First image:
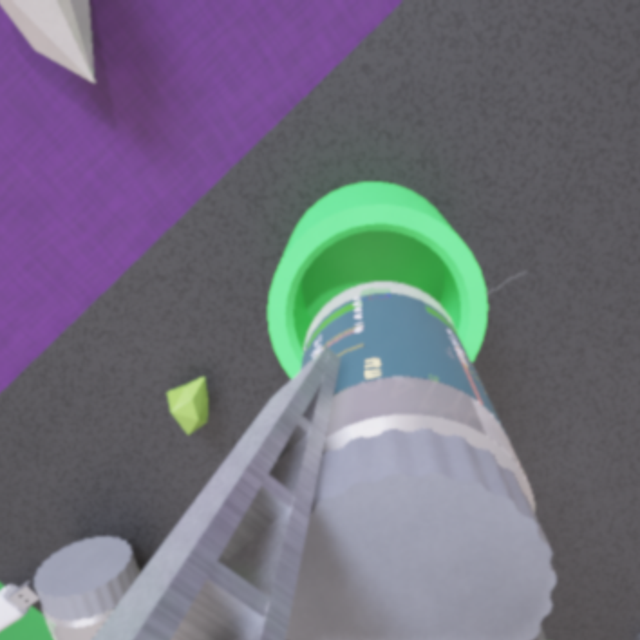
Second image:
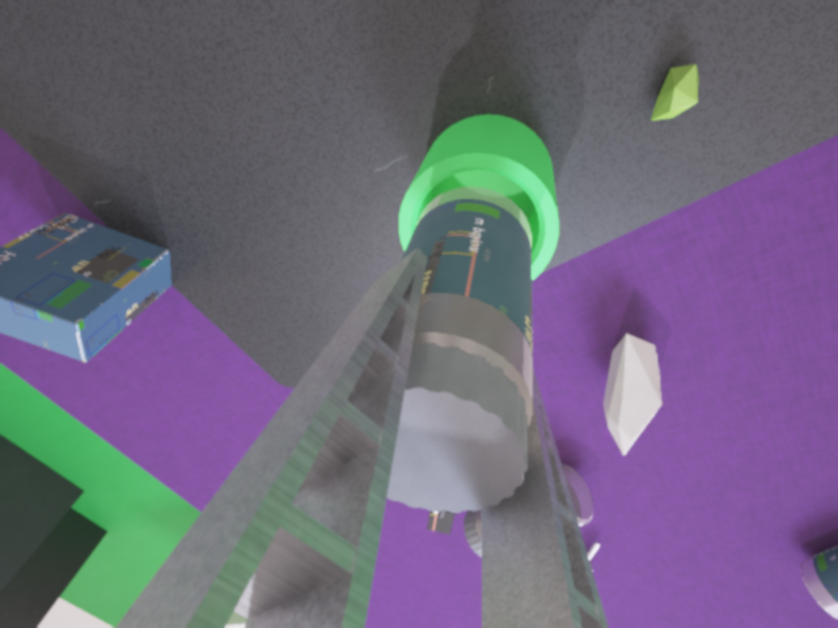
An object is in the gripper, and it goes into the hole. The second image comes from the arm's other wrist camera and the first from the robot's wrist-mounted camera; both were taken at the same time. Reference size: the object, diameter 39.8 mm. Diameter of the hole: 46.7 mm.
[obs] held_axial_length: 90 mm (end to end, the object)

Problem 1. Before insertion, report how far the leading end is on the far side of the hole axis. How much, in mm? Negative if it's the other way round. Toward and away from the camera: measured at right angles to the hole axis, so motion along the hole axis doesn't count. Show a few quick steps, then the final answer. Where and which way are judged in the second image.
The second image: leading end at [472, 239], hole at [476, 232]
The first image: leading end at [381, 357], hole at [377, 318]
Let g be the gap along the axis, d the offset away from the second image's camera, and s the offset to the right in the second image
s ≈ -0.8 mm
In the second image it looks 2.6 mm out along the axis: 0.46 g + 0.89 d = 2.6
In the first image it looks 9.7 mm out along the axis: 0.3 g - 0.94 d - 0.19 s = 9.7
Solving: g = 15.6 mm, d = -5.2 mm
Answer: -5.2
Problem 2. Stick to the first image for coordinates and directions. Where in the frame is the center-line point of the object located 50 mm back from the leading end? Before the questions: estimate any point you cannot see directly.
[393, 449]
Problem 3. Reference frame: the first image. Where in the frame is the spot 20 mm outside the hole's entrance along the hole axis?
[380, 342]
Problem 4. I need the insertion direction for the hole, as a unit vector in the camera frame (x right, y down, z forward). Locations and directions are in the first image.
[0.01, -0.46, 0.89]
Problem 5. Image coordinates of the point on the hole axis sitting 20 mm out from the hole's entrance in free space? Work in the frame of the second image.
[470, 259]
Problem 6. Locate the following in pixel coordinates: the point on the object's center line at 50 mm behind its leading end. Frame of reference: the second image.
[454, 329]
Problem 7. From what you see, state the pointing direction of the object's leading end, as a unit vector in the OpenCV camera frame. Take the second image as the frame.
[0.19, -0.59, 0.78]
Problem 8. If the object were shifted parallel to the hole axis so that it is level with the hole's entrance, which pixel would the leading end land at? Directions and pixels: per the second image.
[476, 219]
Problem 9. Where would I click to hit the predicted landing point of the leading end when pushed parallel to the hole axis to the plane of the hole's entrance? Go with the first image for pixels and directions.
[378, 337]
